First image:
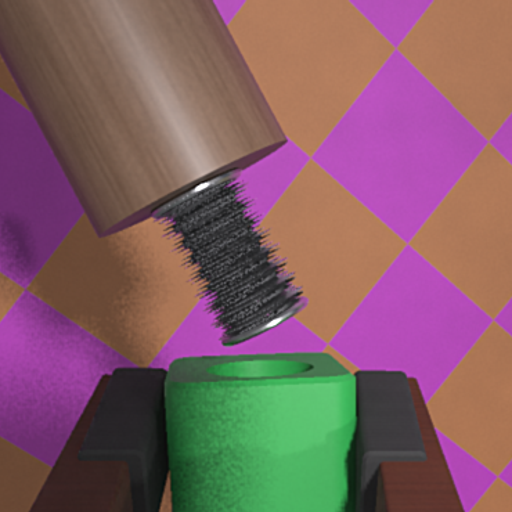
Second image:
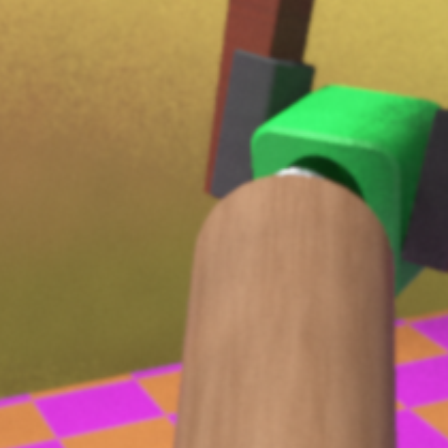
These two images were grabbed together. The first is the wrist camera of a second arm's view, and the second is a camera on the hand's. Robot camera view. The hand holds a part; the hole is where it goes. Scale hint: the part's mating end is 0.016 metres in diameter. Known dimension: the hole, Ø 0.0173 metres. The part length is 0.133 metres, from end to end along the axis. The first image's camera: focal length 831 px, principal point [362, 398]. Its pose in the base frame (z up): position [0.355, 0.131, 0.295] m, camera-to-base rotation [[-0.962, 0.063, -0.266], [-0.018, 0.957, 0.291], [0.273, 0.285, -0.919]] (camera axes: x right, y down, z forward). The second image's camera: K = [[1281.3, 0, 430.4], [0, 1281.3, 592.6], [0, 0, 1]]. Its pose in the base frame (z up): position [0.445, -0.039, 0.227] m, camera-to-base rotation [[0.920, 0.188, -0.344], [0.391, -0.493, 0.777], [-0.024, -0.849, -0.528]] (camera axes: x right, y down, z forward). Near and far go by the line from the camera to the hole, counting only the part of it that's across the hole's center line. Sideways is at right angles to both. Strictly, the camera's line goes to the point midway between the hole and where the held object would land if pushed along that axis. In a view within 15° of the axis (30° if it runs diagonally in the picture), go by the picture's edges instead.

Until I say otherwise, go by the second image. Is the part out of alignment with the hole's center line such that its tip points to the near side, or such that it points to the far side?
Far side
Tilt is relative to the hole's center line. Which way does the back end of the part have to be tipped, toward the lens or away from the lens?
Away from the lens
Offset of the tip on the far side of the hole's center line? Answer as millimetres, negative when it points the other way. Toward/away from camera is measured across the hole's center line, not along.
0.2
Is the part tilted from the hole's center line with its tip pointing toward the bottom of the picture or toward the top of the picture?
Up
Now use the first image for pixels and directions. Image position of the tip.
[267, 324]
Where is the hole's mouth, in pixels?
[260, 368]
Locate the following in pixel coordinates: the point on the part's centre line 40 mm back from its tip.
[138, 84]
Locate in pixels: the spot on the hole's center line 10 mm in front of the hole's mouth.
[257, 305]
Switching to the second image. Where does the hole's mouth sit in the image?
[322, 203]
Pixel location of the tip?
[297, 210]
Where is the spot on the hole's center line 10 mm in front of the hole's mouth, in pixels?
[296, 224]
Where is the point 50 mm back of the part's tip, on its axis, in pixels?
[291, 354]
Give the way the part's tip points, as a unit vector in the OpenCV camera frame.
[-0.06, -0.64, 0.76]
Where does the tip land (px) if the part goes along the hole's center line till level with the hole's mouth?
[316, 196]
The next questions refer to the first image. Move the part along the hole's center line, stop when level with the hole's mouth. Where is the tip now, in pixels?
[268, 368]
